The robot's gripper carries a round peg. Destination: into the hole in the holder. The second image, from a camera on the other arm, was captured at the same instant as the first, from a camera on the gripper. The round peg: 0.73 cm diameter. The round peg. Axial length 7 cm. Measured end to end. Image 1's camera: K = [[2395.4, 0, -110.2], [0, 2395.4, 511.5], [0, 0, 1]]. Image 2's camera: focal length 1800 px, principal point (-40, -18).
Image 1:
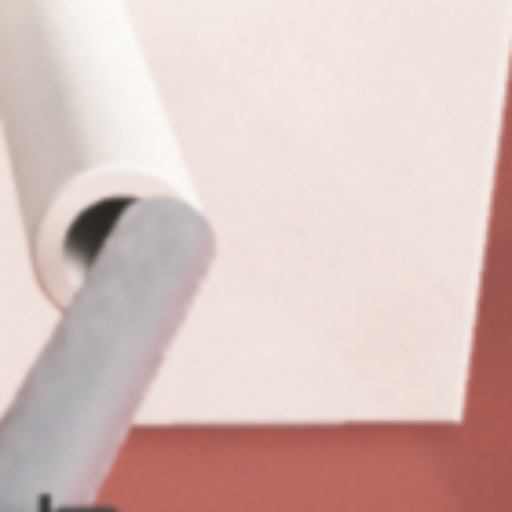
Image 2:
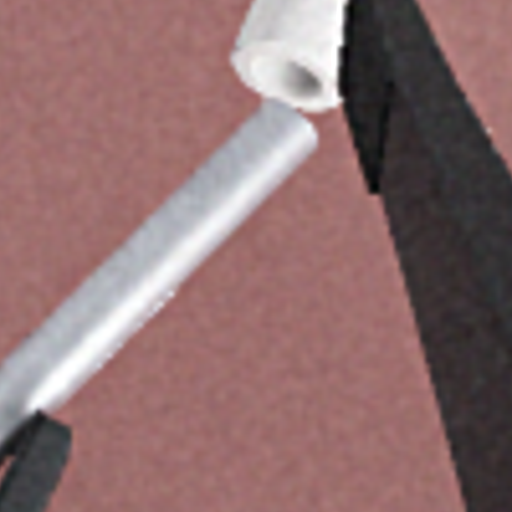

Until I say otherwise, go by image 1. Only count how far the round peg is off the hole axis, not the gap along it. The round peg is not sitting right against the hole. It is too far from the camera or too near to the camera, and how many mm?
Too near to the camera, by 2.2 mm.
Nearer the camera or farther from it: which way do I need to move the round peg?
Farther from it.
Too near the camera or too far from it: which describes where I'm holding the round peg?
Too near the camera.
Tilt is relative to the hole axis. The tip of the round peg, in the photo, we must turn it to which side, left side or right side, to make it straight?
left
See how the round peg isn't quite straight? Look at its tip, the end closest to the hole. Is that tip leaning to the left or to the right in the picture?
Right
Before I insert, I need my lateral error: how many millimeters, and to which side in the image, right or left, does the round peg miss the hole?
3.2 mm, right
